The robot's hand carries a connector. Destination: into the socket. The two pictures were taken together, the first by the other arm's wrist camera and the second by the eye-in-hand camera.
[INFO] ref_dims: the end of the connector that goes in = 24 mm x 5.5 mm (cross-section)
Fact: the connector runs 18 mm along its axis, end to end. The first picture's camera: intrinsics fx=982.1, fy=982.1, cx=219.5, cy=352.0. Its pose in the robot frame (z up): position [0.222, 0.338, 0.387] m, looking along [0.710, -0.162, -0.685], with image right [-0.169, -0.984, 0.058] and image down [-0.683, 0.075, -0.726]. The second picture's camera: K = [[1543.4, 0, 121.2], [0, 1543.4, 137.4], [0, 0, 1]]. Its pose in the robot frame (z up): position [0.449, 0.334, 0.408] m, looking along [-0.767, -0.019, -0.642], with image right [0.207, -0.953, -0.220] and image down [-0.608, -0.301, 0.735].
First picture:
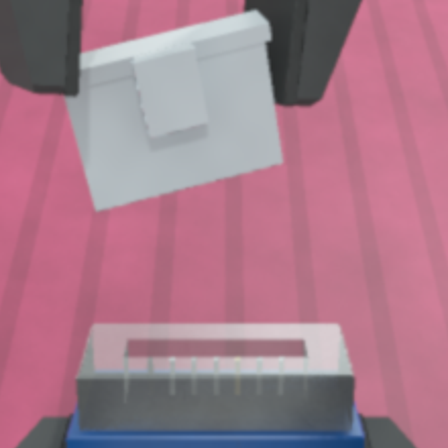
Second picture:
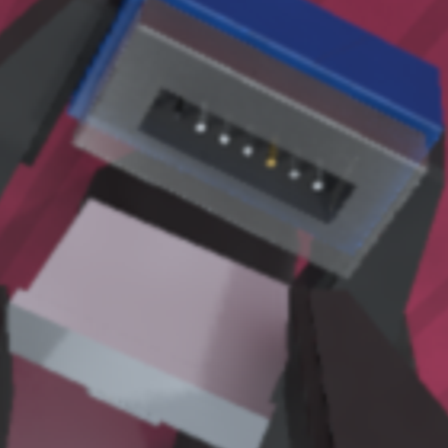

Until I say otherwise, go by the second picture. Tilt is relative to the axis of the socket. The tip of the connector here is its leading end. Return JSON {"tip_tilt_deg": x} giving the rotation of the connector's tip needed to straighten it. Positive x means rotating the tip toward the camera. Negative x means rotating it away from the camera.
{"tip_tilt_deg": -6}

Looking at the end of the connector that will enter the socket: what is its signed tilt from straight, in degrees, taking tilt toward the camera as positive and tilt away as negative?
6°

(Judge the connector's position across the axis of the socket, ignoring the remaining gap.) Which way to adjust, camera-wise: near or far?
Far.

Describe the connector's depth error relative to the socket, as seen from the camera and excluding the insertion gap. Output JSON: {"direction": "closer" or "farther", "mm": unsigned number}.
{"direction": "closer", "mm": 1}

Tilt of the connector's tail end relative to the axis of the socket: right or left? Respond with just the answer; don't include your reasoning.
Left

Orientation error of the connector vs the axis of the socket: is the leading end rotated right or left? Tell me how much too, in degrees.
13° right

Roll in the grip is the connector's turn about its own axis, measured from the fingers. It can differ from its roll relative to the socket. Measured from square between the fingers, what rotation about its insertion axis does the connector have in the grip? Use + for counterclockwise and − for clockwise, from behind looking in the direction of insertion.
-14°

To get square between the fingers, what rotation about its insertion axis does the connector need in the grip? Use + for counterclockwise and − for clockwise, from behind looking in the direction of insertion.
14°

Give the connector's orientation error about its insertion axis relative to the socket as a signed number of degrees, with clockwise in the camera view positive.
-12°

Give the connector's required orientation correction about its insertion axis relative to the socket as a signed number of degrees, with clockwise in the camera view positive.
12°
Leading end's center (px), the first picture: (186, 180)
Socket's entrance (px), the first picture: (215, 348)
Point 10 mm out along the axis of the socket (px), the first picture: (215, 279)
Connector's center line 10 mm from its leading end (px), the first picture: (170, 104)
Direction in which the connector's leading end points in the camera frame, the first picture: [0.17, 0.81, 0.56]
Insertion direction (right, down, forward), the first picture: [0.00, 0.91, 0.42]
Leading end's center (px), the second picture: (195, 265)
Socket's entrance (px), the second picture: (246, 157)
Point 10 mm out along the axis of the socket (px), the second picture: (240, 205)
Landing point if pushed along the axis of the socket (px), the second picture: (216, 146)
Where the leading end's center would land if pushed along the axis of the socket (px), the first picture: (188, 349)

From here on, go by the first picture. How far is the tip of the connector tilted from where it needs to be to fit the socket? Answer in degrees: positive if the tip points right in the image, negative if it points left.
+10°

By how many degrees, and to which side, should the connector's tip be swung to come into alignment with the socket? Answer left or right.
10 degrees, left
